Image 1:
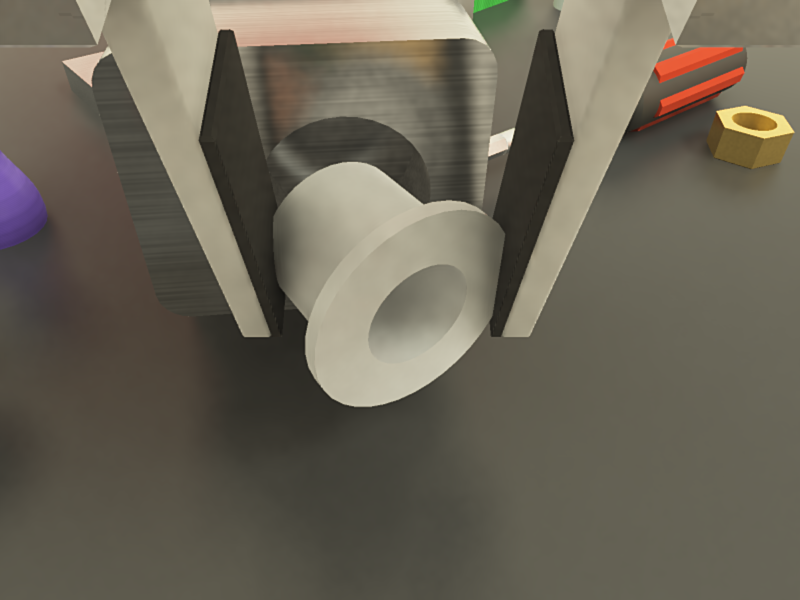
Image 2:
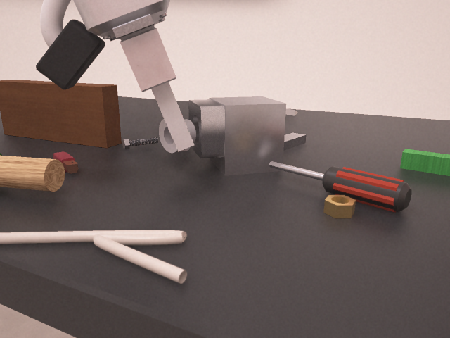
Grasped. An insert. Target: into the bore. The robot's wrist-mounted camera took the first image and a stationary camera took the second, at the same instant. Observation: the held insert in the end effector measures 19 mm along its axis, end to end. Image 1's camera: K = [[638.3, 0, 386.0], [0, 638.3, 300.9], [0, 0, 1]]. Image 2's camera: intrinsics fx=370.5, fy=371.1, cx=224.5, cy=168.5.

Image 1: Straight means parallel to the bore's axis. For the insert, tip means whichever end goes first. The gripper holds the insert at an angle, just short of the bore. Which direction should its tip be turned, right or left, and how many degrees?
Right, 28 degrees
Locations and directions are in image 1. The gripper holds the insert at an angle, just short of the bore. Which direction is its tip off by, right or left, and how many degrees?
Left, 28 degrees
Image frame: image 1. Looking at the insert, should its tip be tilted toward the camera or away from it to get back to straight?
away
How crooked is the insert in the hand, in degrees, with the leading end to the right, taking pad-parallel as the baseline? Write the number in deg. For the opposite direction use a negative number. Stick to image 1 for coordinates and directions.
-34
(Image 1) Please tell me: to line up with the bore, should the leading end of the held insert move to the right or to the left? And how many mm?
Right, 2 mm
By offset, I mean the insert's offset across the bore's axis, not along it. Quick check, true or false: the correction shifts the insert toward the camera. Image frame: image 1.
True
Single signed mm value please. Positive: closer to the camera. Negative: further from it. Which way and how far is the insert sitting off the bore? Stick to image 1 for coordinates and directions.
-1
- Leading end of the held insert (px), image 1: (334, 232)
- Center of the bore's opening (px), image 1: (344, 198)
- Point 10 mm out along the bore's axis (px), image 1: (350, 241)
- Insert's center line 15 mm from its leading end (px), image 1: (401, 297)
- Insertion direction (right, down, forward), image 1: [-0.11, -0.65, 0.75]
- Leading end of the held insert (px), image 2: (188, 131)
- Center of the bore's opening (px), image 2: (195, 130)
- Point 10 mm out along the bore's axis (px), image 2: (183, 130)
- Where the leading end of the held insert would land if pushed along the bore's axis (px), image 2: (195, 131)
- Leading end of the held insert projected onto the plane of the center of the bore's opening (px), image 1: (332, 207)
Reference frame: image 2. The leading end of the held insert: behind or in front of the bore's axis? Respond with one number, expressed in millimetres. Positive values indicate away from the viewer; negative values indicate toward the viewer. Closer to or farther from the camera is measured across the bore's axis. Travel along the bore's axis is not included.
2
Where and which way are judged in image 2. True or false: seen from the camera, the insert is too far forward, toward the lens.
False
